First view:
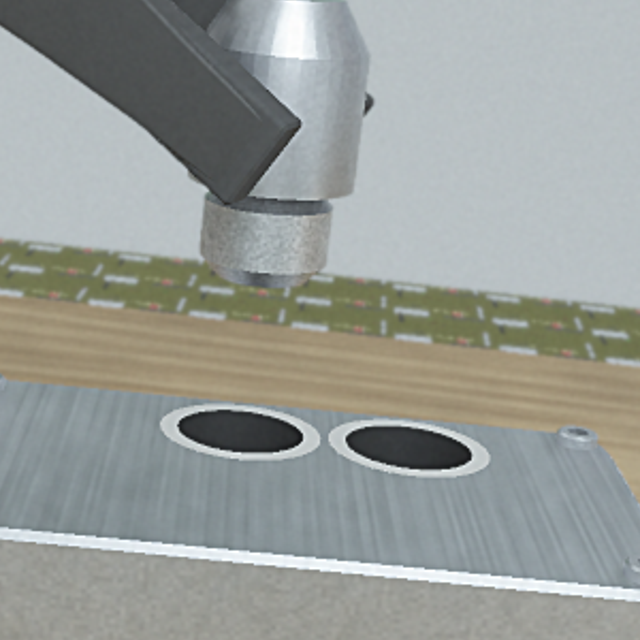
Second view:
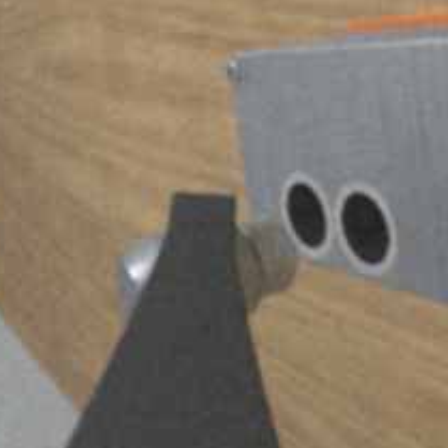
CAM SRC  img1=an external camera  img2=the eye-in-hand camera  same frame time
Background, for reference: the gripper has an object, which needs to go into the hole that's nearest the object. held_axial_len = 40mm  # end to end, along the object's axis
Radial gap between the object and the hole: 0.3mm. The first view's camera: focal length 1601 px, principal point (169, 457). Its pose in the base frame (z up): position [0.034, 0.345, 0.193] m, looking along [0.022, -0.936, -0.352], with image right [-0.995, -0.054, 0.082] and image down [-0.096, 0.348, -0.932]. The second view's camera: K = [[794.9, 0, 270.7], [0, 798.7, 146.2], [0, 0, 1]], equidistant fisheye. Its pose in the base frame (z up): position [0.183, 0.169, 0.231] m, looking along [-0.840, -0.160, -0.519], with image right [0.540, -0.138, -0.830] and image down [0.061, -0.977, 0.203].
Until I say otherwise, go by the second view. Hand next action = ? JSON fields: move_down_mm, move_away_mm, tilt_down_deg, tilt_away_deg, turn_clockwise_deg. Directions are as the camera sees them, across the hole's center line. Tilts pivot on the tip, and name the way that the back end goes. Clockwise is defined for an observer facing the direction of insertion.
{"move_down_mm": 1.5, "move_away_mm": -0.1, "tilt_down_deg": 0, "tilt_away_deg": 0, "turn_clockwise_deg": 0}
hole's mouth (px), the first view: (240, 431)
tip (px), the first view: (260, 276)
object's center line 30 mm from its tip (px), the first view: (282, 69)
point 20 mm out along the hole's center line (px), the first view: (253, 305)
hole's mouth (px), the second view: (364, 228)
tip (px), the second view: (282, 250)
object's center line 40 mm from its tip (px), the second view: (129, 298)
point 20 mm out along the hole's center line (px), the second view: (301, 250)
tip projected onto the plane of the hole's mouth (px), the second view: (362, 223)
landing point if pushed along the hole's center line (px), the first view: (244, 434)
